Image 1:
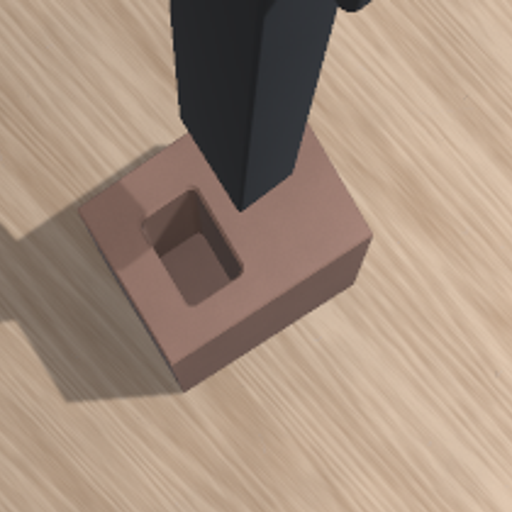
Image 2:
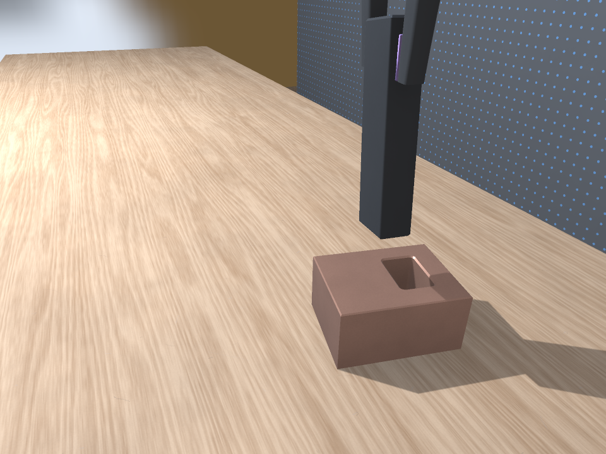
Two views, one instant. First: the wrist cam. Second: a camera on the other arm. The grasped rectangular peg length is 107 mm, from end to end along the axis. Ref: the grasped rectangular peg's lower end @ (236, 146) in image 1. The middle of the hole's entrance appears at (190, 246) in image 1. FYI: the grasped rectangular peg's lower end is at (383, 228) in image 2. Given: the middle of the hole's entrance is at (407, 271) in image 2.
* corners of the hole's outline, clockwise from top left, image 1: (137, 221), (192, 184), (243, 270), (188, 307)
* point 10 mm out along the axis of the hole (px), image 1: (187, 230)
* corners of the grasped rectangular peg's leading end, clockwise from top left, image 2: (361, 222), (386, 219), (407, 235), (380, 239)
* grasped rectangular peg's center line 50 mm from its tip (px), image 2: (388, 138)
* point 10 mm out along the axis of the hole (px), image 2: (409, 257)
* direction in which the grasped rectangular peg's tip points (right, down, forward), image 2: [0.01, 0.93, 0.36]
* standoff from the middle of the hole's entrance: 32 mm
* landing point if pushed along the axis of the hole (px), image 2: (378, 276)
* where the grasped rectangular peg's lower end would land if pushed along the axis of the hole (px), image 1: (239, 210)

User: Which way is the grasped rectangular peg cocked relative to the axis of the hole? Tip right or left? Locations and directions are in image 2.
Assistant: right

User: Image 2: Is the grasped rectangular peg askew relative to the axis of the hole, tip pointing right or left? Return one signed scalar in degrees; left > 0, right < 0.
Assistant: -3

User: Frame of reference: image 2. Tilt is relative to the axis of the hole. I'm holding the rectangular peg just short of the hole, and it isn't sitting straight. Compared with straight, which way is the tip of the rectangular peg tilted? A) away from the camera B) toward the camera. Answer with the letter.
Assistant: B

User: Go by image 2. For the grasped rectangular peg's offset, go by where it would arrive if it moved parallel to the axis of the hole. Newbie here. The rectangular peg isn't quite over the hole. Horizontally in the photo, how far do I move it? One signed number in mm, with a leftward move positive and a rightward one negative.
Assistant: -17 mm

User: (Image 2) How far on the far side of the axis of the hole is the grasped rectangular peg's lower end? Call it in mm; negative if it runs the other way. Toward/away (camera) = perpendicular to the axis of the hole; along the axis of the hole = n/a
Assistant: -9
